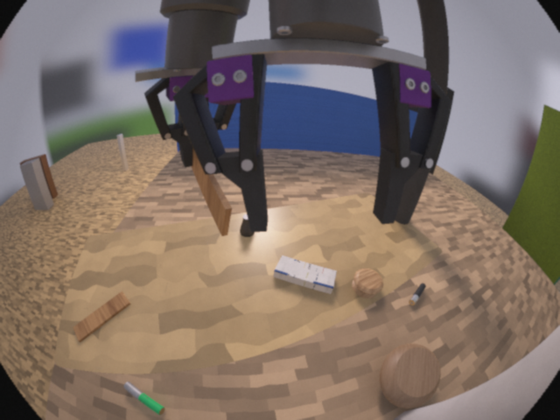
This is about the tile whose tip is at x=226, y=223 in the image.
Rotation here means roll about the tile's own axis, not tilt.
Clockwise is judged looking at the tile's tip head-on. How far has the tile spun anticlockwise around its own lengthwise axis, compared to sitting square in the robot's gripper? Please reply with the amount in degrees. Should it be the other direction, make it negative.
-5
